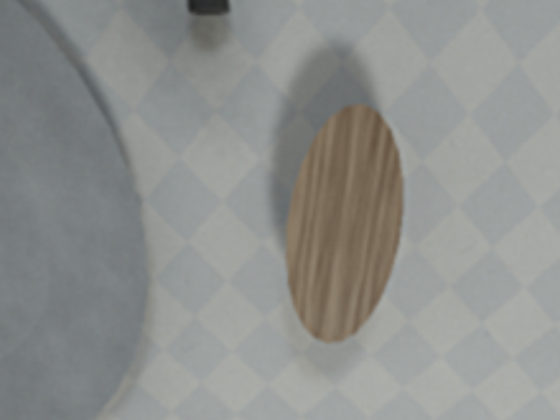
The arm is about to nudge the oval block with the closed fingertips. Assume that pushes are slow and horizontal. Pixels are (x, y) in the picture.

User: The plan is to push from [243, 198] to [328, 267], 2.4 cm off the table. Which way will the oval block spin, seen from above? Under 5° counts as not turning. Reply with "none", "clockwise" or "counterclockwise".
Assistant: counterclockwise
